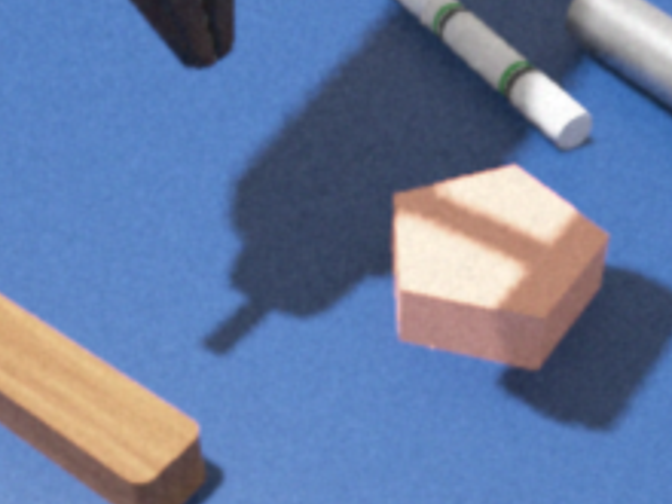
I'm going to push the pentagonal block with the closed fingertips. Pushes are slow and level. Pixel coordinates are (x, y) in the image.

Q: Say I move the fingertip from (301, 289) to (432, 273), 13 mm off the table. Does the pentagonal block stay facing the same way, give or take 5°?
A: Yes.
